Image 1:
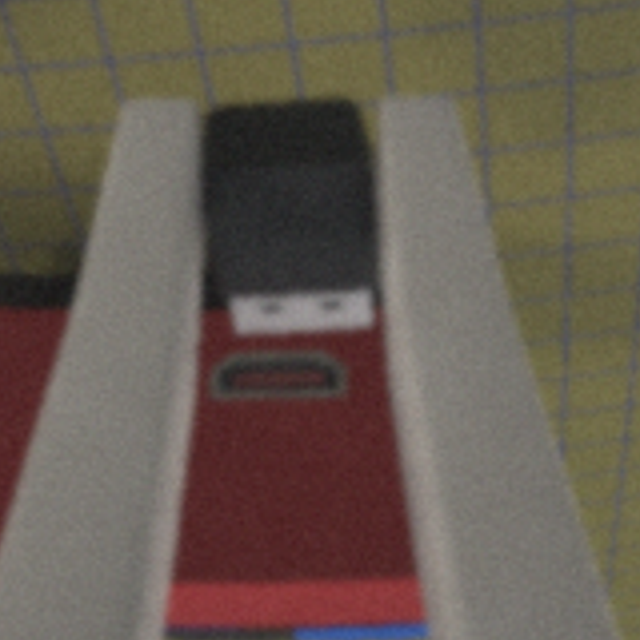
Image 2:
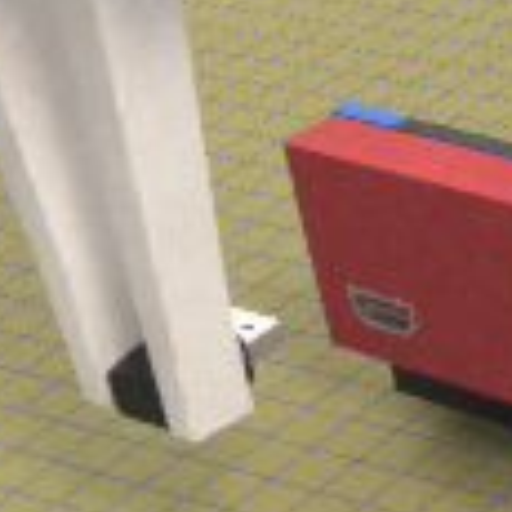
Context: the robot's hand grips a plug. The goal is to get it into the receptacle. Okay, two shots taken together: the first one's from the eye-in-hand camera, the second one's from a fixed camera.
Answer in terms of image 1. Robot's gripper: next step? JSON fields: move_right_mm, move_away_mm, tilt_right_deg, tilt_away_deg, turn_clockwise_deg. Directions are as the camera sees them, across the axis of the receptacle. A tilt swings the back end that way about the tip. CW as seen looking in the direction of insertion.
{"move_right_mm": -3.3, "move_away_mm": 9.2, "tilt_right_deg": 3, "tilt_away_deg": -1, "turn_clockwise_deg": 0}
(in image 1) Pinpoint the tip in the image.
(304, 314)
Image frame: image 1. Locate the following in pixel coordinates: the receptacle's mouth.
(278, 374)
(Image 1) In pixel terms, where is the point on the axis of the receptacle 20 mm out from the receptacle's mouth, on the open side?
(271, 275)
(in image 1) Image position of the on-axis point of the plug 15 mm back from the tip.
(292, 222)
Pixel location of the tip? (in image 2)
(256, 324)
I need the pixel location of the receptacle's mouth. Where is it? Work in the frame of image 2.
(383, 313)
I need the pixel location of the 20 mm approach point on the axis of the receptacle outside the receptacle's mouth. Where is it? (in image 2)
(300, 364)
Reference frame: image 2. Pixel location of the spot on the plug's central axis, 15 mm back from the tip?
(193, 365)
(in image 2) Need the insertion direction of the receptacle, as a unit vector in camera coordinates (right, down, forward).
[0.67, -0.52, 0.53]
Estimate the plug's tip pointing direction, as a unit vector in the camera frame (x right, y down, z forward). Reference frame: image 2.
[0.63, -0.54, 0.55]
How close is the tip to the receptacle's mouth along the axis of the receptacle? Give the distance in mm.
24 mm
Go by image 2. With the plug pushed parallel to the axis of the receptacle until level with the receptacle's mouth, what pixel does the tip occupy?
(358, 262)
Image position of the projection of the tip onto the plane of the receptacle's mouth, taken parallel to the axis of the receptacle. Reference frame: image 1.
(309, 434)
